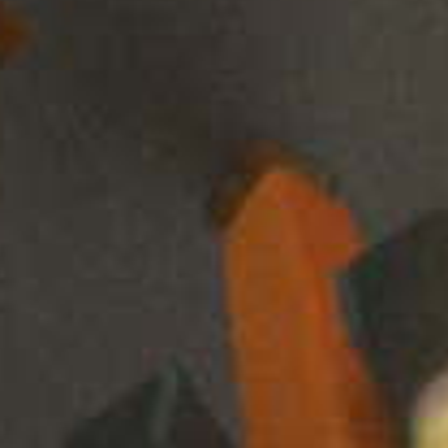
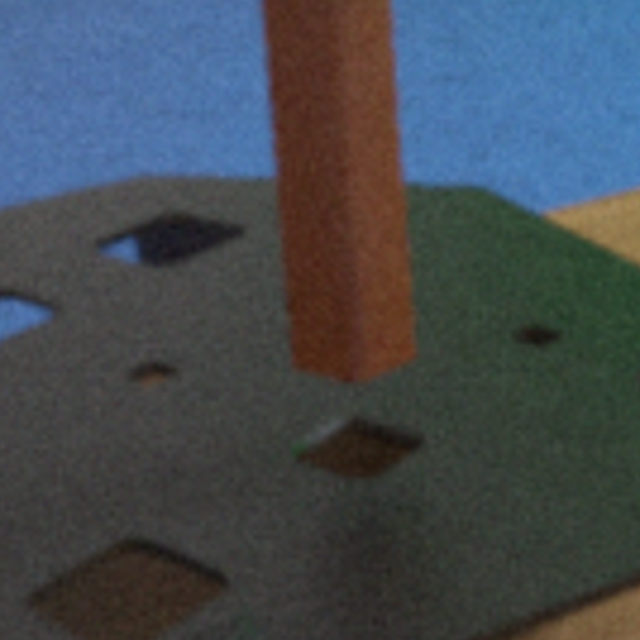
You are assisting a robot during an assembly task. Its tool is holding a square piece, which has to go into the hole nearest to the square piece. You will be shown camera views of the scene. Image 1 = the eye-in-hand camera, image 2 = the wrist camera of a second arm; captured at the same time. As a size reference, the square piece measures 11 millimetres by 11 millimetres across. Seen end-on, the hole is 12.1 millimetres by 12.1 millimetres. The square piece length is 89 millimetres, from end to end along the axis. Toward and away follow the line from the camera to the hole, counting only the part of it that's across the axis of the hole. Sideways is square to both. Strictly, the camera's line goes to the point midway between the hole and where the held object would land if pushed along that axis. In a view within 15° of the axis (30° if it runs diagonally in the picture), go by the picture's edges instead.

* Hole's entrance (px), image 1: x=272, y=203
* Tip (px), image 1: x=286, y=229
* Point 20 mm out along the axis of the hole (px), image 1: x=303, y=255
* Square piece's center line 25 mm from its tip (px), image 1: x=306, y=311
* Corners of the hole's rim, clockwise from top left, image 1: x=257, y=132, x=343, y=186, x=286, y=272, x=199, y=220
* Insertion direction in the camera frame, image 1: [-0.17, -0.25, 0.95]
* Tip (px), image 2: x=353, y=361
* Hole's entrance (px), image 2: x=359, y=446
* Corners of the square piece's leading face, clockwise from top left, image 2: x=286, y=368, x=349, y=340, x=421, y=355, x=358, y=385
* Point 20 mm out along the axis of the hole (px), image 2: x=346, y=289
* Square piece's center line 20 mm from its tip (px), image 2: x=340, y=190
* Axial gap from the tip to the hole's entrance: 11.0 mm
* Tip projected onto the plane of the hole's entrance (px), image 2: x=360, y=445
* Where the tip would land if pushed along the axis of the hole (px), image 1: x=270, y=202
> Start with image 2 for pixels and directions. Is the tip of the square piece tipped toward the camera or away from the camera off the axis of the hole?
Toward
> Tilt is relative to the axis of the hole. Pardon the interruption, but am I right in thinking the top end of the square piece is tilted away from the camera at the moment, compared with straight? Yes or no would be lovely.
Yes
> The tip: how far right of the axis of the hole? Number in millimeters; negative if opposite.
0.2
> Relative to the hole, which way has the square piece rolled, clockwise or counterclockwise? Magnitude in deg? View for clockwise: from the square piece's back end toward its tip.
0.0 degrees
